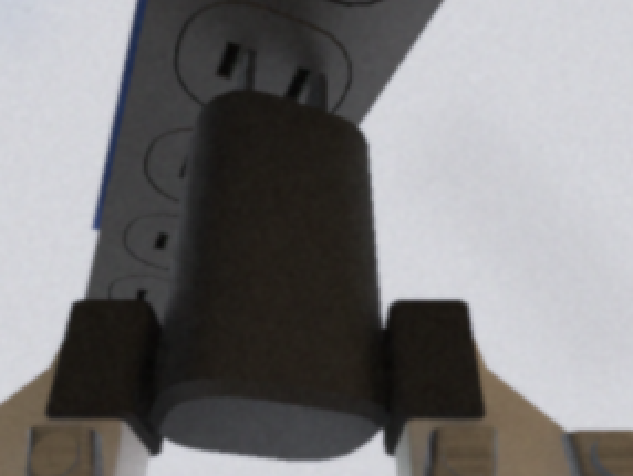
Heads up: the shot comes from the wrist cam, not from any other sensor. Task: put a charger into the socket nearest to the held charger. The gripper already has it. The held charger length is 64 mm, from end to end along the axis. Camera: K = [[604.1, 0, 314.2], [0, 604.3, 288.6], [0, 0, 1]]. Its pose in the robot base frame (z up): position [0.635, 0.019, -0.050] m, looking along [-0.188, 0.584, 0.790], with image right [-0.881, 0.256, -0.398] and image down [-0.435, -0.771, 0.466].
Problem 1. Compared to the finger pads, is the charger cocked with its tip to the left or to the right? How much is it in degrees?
0.4° left

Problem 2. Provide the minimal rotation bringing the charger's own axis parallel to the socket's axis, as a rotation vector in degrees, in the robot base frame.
[-2, 1, 0]

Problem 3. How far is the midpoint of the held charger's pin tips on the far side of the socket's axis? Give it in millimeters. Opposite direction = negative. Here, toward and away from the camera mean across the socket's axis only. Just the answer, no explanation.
-1

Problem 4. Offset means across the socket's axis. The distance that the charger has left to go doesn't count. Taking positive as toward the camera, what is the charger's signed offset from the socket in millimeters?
+1 mm

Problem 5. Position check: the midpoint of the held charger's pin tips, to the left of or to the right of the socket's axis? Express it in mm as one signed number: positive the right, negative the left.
3

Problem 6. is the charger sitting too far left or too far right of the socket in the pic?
too far right

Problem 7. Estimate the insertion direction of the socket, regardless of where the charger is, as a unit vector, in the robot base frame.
[0.27, 0.96, 0.00]

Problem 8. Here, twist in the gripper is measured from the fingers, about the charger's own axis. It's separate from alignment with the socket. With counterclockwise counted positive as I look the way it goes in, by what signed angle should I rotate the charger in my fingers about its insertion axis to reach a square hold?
22.5°

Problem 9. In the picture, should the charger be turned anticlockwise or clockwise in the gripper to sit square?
anticlockwise

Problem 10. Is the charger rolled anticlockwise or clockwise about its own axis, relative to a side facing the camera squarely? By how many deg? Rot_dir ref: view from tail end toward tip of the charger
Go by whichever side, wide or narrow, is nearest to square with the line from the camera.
18.2° clockwise

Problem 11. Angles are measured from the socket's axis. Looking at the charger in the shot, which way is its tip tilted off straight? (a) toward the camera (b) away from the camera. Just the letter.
b

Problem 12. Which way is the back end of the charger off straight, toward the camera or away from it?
Toward the camera, by 2.1°.

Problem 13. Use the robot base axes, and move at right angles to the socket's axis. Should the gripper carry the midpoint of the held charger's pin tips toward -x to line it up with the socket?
No

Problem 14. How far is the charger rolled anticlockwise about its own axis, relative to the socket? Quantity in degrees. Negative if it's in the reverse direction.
1.0

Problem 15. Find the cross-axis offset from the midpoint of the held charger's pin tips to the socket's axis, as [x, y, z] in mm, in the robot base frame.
[2.6, -0.7, 1.8]

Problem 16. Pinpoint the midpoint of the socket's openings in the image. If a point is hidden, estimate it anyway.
(263, 73)

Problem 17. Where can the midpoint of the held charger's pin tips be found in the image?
(281, 74)

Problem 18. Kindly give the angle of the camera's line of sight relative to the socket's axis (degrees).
39.9

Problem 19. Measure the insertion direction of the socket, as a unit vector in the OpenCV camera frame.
[0.01, -0.86, 0.51]

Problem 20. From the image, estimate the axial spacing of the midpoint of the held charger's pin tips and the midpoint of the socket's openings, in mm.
1

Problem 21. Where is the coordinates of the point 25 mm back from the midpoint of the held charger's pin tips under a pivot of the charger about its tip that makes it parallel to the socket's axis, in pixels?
(276, 186)

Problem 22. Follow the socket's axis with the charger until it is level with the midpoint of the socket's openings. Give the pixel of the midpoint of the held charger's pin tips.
(282, 70)

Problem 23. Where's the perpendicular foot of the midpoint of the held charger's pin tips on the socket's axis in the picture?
(263, 77)
